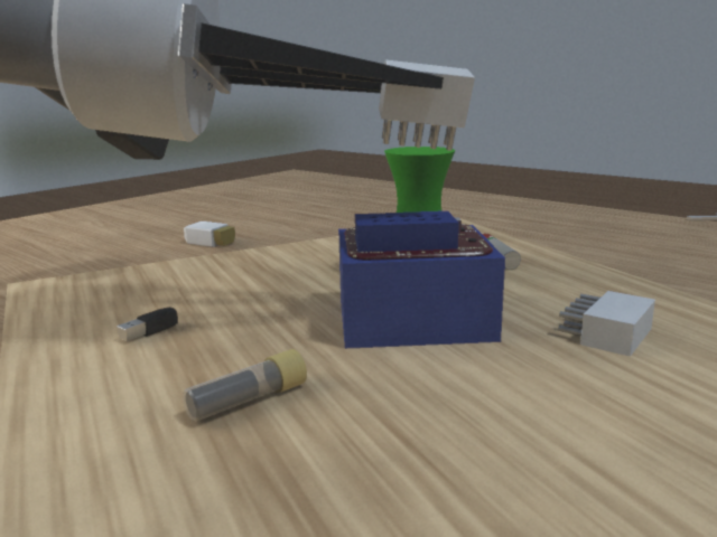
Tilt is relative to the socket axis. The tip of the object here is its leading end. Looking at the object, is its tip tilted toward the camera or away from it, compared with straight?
away

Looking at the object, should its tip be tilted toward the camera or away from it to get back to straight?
toward

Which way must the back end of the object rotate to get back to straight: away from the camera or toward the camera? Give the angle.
Away from the camera, 11°

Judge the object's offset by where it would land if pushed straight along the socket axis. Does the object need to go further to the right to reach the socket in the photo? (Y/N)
N

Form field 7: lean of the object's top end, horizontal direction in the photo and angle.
Right, 9°

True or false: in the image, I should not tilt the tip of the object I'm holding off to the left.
True

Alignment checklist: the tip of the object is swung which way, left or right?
left
